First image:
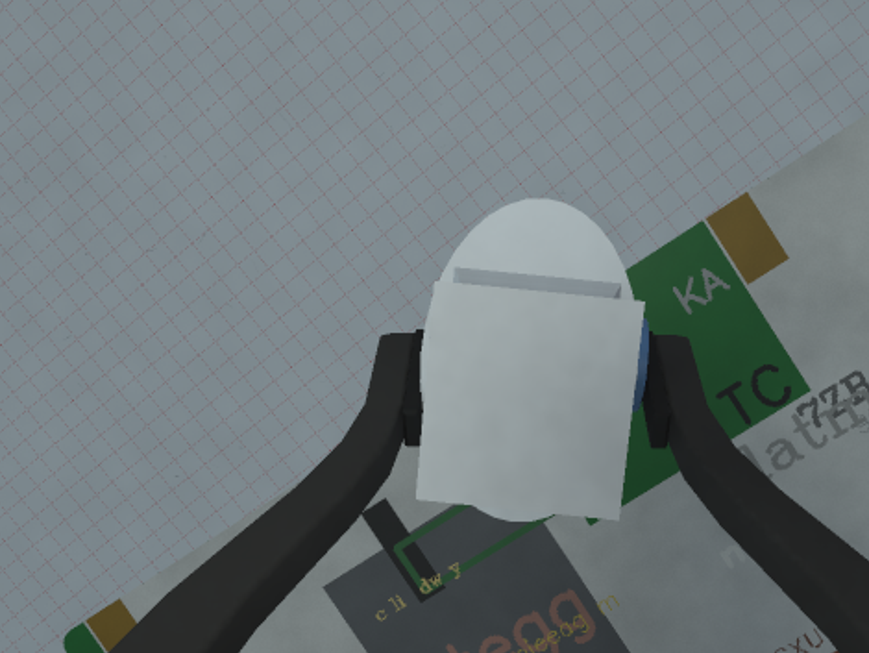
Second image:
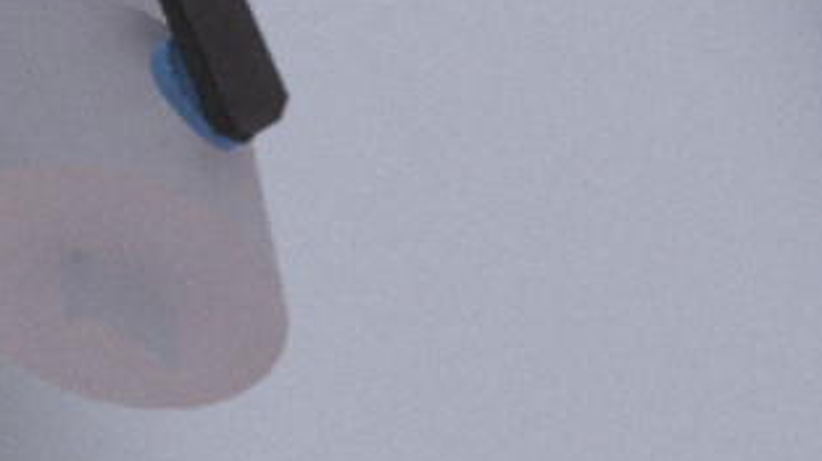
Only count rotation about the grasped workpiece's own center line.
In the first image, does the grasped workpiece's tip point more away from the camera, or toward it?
away

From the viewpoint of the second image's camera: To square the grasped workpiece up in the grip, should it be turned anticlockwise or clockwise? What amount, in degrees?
clockwise, 5°

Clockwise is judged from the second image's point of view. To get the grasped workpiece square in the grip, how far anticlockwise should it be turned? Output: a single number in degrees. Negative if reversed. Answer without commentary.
-5

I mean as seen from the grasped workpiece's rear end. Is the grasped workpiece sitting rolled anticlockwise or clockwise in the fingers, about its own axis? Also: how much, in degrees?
clockwise, 5°
